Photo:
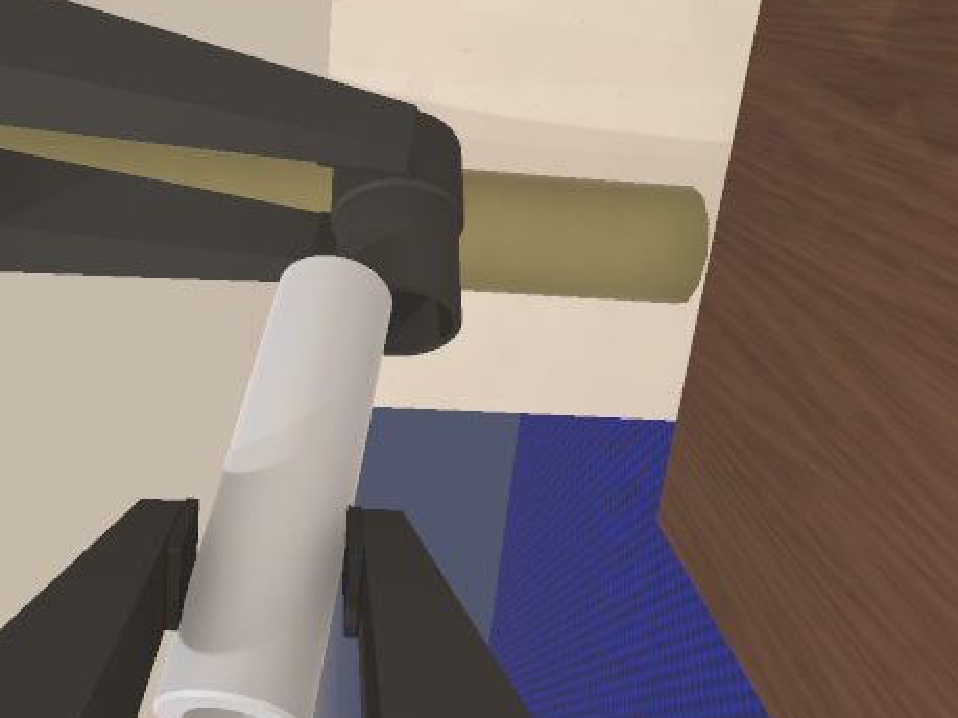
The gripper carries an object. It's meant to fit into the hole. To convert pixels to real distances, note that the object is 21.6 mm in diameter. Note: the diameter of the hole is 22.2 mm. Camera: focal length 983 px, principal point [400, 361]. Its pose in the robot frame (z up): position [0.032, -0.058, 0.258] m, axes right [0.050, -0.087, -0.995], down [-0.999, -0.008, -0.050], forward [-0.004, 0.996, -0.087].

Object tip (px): [335, 297]
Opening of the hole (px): [398, 323]
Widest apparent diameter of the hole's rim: 110 px
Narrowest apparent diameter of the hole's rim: 60 px
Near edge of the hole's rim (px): [400, 291]
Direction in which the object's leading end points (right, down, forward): [0.13, -0.76, 0.63]
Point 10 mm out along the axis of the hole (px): [398, 366]
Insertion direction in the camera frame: [0.00, -0.86, 0.51]
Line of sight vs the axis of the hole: 57°
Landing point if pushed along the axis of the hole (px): [335, 286]
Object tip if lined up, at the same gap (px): [398, 333]
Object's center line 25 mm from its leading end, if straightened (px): [331, 414]
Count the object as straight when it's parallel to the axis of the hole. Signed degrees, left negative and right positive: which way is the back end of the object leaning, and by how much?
-8°
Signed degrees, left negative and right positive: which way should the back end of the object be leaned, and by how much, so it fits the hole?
+8°
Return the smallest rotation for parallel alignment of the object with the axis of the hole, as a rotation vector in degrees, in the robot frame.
[5, -8, -8]
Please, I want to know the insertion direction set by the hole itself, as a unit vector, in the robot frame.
[0.86, 0.52, 0.00]
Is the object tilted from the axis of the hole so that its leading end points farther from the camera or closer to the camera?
Farther
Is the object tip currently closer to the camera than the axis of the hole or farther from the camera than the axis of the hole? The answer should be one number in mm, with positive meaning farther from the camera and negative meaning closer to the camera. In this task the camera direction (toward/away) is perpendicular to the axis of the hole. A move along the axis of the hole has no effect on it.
-12
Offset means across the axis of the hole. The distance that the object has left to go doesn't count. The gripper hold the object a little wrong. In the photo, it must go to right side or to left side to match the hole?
Right side
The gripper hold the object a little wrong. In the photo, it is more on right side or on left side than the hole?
Left side
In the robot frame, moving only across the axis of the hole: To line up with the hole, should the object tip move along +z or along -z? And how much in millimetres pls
13 mm -z
